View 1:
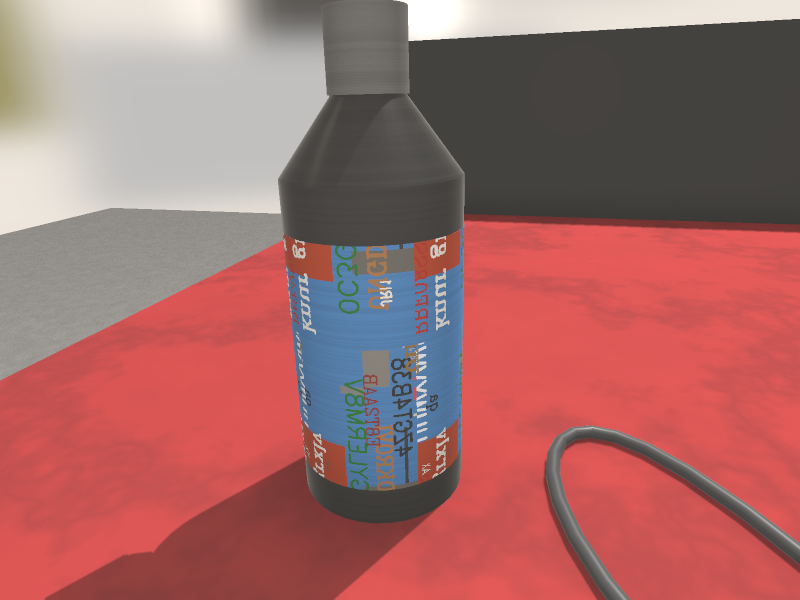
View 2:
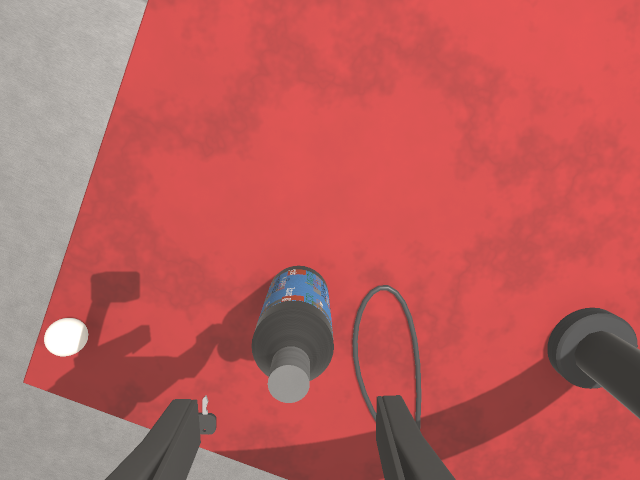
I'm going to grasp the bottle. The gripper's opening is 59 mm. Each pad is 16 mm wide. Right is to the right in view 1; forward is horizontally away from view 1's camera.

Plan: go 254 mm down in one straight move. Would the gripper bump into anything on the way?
No.
